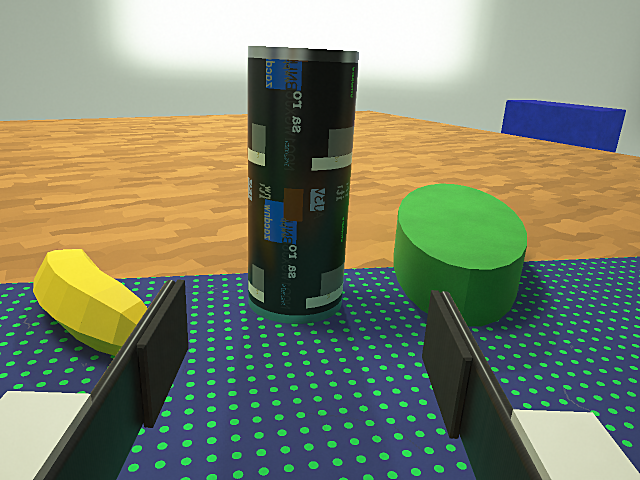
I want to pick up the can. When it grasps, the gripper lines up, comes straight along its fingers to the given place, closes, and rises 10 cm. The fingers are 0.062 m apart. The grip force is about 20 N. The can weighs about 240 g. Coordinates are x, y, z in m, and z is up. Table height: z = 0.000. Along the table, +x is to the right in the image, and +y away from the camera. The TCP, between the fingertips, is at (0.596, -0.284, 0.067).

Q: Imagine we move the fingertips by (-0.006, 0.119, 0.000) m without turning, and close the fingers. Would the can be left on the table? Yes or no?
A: Yes

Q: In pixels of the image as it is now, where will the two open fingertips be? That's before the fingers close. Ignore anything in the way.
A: (237, 192) and (365, 198)

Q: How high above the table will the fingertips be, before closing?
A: 0.067 m

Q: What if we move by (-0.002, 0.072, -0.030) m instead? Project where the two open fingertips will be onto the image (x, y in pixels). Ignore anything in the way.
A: (228, 293) and (376, 299)

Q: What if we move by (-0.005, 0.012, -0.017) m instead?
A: (184, 343) and (395, 351)

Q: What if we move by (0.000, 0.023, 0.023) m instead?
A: (203, 203) and (419, 213)

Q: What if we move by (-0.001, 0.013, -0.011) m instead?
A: (197, 326) and (409, 334)

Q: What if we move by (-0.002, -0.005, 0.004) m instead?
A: (173, 310) and (423, 320)

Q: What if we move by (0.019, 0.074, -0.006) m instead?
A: (281, 240) and (434, 247)
